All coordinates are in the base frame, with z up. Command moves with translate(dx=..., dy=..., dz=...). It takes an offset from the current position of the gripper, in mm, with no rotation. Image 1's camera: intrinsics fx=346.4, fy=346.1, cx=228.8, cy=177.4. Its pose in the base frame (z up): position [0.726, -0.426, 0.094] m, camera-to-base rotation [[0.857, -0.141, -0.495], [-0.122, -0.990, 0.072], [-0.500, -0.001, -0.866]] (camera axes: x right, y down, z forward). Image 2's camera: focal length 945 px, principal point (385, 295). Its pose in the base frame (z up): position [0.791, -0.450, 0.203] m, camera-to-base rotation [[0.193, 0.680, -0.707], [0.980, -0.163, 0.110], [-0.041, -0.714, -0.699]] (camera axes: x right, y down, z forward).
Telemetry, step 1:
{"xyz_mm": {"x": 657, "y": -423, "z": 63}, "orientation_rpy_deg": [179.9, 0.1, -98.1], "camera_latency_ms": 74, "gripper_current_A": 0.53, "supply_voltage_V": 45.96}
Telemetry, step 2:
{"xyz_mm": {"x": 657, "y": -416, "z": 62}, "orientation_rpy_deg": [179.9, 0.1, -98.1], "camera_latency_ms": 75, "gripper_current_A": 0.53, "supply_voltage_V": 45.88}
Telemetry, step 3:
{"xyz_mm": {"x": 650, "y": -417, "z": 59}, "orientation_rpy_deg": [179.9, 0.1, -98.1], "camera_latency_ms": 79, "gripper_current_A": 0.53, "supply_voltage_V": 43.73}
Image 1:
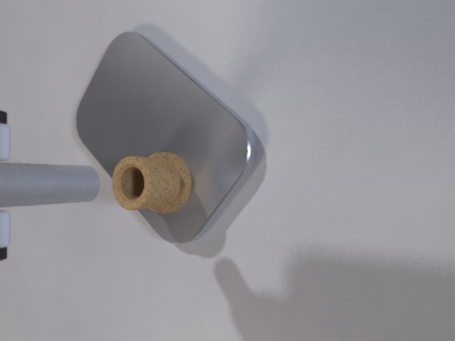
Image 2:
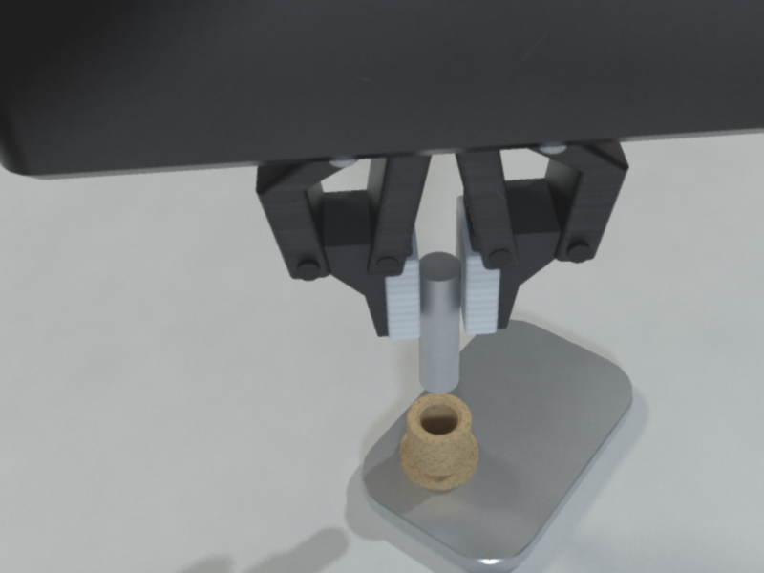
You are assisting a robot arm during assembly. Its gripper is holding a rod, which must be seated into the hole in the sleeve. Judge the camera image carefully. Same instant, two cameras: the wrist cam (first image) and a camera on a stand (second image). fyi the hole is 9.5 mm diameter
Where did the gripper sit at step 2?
{"x": 657, "y": -416, "z": 62}
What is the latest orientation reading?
[179.9, 0.1, -98.1]
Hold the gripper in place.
translate(dx=0, dy=0, dz=0)
